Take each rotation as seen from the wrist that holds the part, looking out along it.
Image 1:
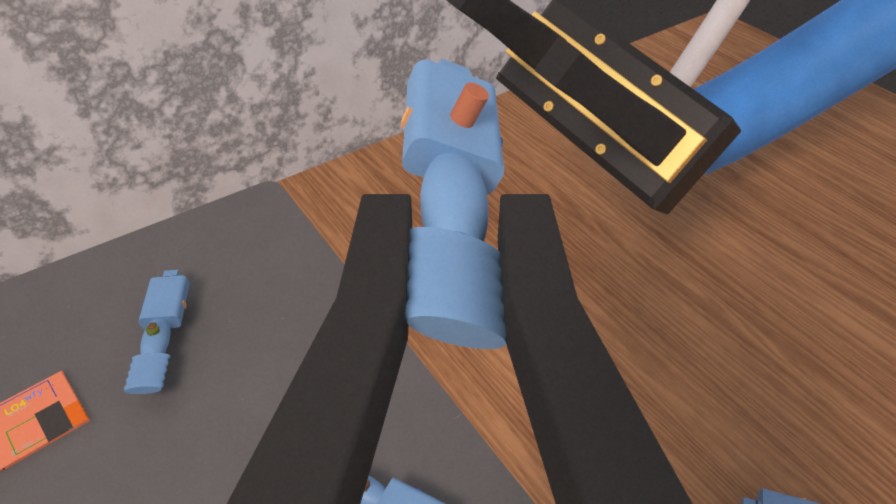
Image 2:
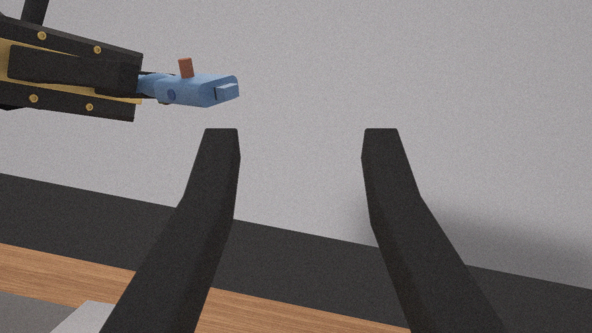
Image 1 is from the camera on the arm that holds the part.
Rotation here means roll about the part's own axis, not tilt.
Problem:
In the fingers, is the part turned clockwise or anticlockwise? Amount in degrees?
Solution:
clockwise, 23°
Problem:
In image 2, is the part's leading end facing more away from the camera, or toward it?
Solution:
toward
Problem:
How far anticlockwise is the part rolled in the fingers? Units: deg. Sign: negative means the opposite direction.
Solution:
-23
